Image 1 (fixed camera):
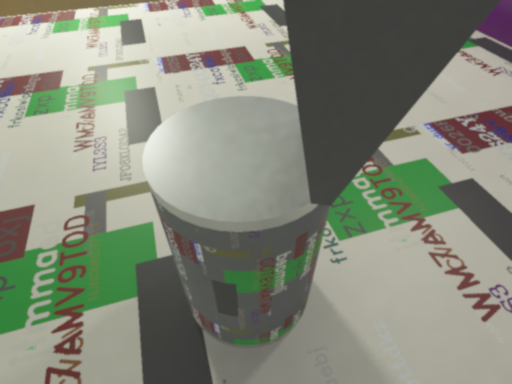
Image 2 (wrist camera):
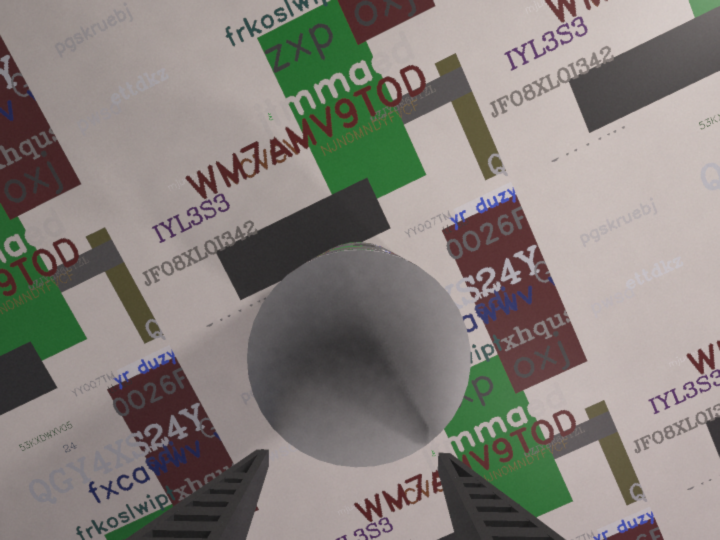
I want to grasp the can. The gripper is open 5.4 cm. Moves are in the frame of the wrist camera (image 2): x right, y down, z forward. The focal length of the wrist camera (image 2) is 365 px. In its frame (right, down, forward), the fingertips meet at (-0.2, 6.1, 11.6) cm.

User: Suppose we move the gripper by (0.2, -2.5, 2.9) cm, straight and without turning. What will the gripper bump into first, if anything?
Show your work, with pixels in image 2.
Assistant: Path of the gripper's tip: (353, 459) to (360, 358)
Height above the table: 11.7 cm to 8.5 cm
After 0.9 cm, a finger hits the can at (435, 437).
Answer: The can
